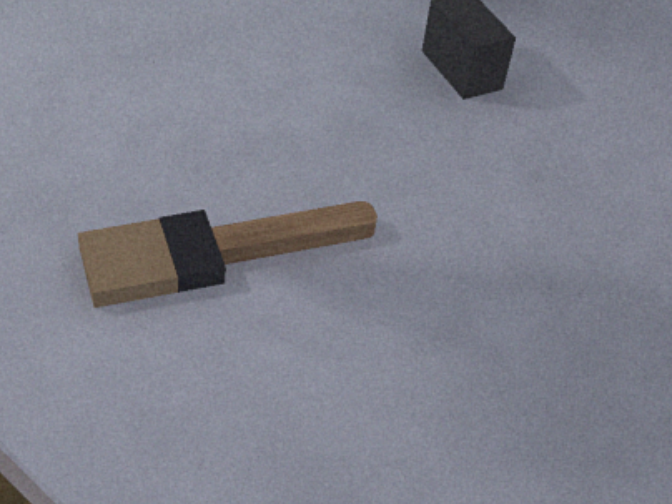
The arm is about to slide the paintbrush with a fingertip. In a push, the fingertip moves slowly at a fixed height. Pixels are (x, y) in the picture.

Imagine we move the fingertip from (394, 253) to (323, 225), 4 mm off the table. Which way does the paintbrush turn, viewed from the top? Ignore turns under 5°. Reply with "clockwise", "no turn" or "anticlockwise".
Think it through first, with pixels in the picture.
In the picture, it goes mostly left.
The center of mass is at (207, 247).
The push's line passes above the center of mass.
Pushing left, above the center of mass, turns it counterclockwise.
Answer: anticlockwise
